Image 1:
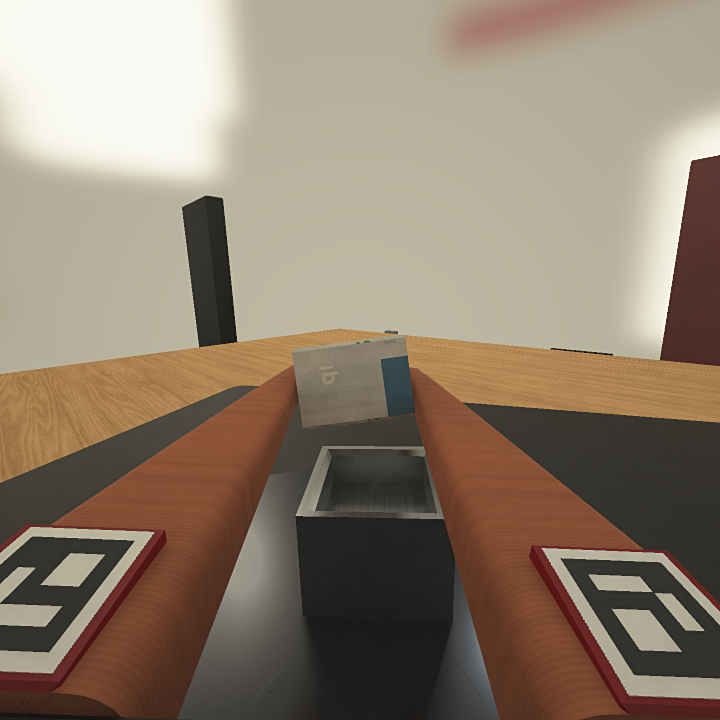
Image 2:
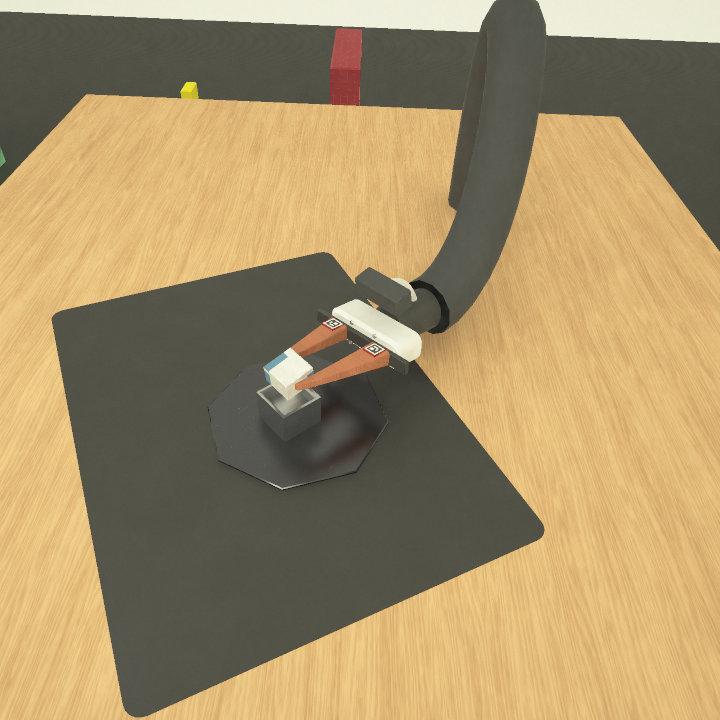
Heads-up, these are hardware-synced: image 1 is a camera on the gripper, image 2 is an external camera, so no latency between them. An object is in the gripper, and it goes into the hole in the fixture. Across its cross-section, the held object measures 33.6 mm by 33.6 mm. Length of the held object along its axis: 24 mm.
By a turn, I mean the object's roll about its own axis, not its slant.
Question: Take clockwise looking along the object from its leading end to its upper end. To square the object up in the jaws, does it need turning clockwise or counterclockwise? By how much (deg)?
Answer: Clockwise, 1 deg
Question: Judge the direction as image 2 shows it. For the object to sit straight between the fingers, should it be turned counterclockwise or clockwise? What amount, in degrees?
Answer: Counterclockwise, 1 deg
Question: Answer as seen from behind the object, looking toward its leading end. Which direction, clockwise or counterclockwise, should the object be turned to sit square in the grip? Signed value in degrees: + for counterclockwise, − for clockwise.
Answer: 1
